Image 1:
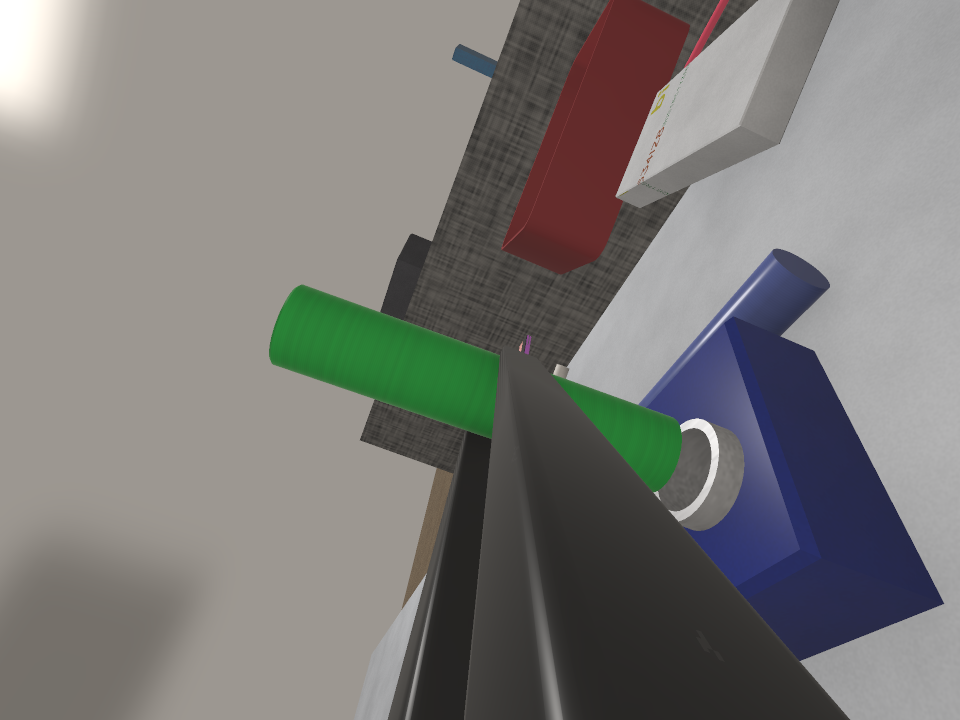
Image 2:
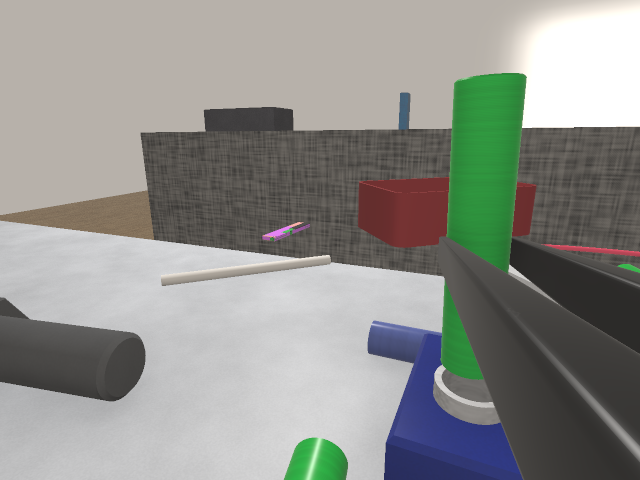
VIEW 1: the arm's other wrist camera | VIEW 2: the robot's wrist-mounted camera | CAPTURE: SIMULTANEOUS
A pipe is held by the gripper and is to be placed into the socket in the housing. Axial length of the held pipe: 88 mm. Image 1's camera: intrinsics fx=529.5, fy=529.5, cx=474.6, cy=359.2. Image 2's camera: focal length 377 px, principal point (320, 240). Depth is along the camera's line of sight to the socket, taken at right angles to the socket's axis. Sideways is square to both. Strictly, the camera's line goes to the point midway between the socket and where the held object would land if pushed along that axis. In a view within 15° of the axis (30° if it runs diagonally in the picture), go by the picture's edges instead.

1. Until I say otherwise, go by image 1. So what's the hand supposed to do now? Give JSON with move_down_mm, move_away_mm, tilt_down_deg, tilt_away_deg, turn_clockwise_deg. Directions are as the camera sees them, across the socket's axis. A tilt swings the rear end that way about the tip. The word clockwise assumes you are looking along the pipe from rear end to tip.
{"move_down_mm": 1.2, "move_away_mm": -3.6, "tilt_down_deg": -2, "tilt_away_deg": -1, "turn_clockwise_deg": 0}
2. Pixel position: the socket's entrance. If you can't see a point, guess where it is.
(682, 468)
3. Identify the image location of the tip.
(658, 454)
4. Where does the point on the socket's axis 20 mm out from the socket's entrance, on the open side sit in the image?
(602, 438)
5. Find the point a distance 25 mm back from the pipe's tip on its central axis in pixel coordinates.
(558, 419)
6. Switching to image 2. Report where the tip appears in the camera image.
(469, 362)
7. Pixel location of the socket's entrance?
(472, 382)
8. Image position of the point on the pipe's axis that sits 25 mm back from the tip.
(474, 292)
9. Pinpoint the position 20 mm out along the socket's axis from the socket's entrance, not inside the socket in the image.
(479, 326)
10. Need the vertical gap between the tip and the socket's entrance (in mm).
5
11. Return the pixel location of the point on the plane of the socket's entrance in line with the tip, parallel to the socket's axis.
(467, 375)
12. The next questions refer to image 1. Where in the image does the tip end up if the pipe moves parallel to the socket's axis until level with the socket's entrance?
(676, 460)
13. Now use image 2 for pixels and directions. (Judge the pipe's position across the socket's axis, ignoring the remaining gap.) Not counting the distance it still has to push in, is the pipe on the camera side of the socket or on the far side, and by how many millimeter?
On the far side, 3 mm.
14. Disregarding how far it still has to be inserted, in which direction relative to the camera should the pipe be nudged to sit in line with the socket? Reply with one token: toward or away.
toward
